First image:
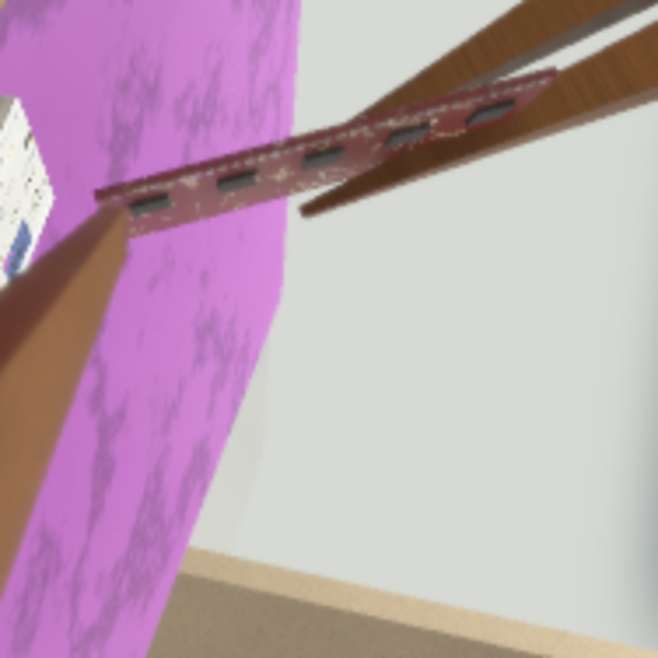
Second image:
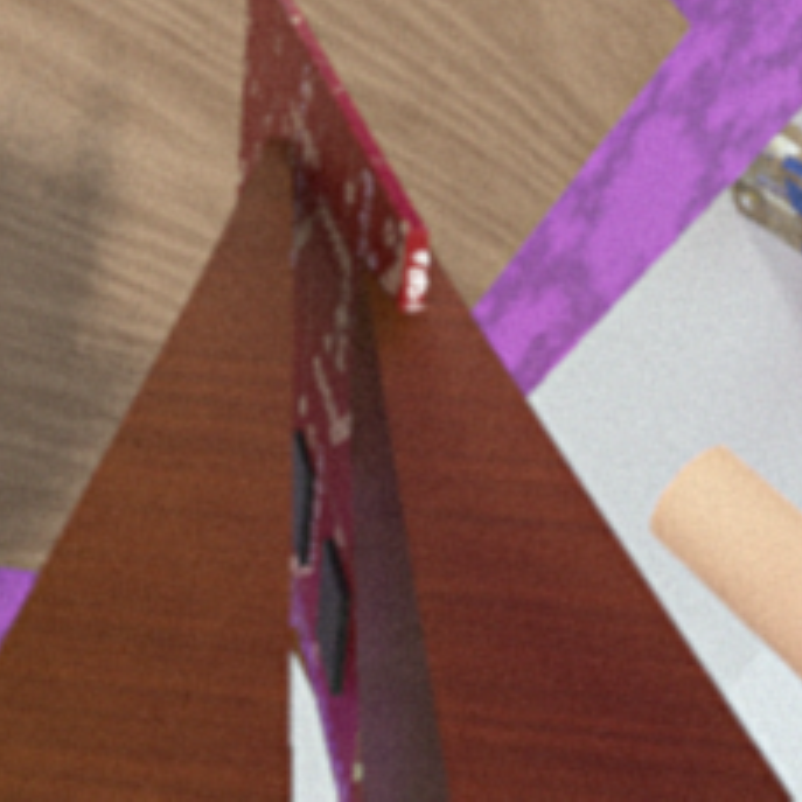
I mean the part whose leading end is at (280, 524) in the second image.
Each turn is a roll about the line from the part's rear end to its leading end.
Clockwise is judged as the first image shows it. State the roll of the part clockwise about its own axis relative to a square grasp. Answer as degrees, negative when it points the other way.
11
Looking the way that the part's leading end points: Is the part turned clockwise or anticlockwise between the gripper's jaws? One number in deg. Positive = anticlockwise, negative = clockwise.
11
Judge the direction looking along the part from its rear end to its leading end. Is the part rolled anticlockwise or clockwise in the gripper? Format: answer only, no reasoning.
anticlockwise
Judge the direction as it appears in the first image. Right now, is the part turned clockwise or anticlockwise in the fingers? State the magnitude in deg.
clockwise, 11°
